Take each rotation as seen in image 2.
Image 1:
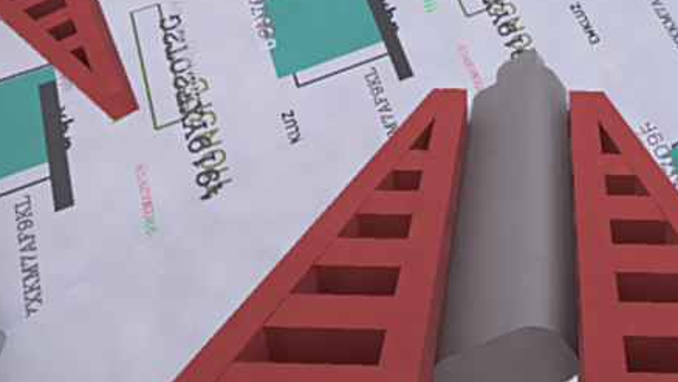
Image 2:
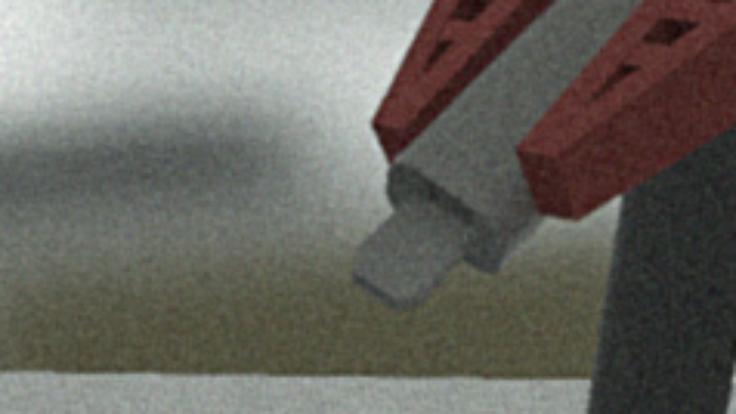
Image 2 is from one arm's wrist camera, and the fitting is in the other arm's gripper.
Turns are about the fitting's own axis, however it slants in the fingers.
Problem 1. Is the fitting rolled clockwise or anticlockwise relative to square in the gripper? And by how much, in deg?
Clockwise, 32 degrees

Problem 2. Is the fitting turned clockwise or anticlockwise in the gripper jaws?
Clockwise
